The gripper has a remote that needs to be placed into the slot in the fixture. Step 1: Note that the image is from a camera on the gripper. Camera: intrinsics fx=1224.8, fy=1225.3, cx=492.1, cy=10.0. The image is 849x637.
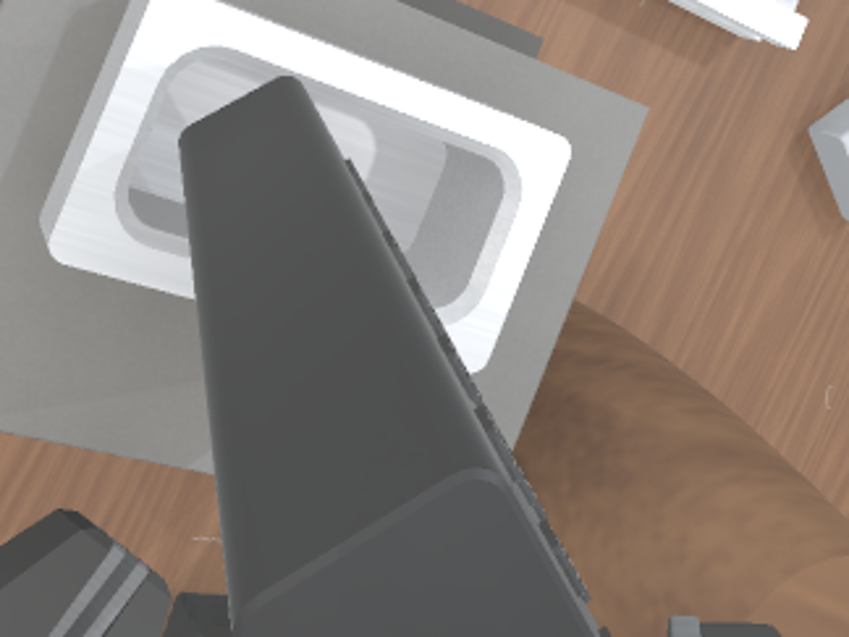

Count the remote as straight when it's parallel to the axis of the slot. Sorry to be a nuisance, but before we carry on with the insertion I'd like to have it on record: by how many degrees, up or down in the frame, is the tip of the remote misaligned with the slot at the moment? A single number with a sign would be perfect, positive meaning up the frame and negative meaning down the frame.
+3°
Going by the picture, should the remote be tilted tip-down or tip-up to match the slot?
tip-down
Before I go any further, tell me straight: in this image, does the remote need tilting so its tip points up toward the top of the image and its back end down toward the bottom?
No
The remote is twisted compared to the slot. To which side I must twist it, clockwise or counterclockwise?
Counterclockwise
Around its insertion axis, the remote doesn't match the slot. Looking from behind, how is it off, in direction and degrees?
Clockwise by 38°
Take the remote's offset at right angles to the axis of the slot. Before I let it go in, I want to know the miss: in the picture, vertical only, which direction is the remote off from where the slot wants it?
Down
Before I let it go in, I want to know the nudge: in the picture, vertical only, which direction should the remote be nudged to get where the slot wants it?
Up
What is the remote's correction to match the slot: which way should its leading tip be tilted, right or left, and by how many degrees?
Left, 10 degrees
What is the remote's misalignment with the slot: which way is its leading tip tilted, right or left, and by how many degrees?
Right, 10 degrees
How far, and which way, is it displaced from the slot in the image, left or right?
3.3 mm left
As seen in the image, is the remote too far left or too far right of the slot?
Too far left
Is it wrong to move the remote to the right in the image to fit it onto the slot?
No
